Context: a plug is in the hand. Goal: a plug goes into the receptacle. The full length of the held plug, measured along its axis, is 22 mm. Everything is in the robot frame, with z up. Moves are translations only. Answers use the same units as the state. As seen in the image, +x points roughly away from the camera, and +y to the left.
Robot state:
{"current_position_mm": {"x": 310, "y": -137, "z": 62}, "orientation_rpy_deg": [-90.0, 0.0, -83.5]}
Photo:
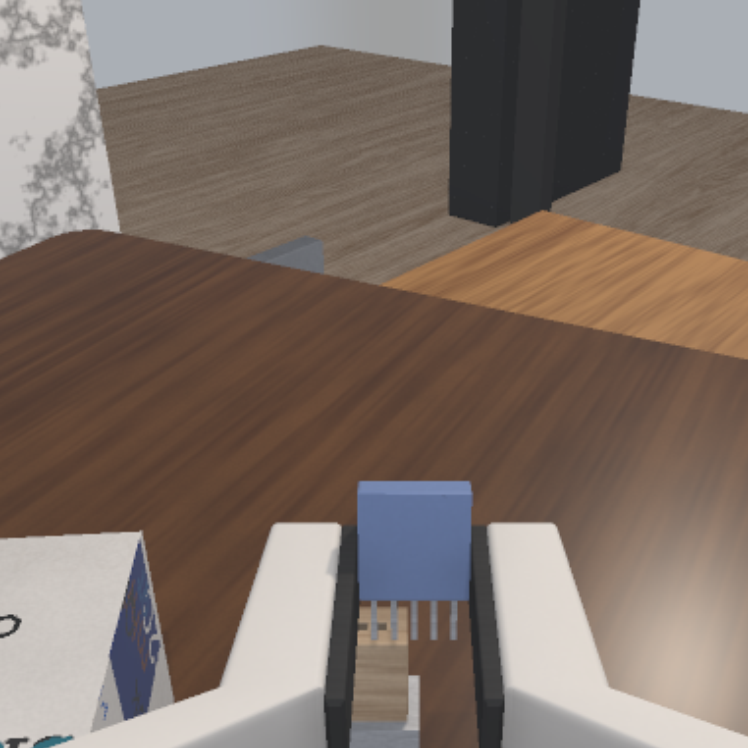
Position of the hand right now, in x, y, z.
{"x": 310, "y": -137, "z": 62}

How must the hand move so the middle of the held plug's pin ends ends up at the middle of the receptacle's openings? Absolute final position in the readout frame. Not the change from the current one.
{"x": 313, "y": -127, "z": 60}
